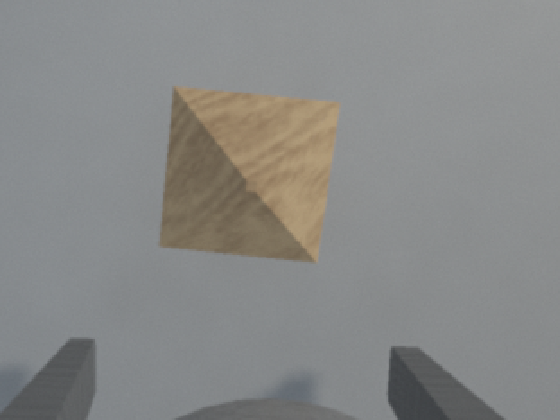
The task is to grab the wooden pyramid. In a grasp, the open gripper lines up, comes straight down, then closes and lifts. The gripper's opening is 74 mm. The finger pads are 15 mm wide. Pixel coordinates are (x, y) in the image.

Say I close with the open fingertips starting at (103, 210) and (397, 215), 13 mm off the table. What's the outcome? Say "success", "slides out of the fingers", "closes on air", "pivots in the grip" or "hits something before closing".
slides out of the fingers
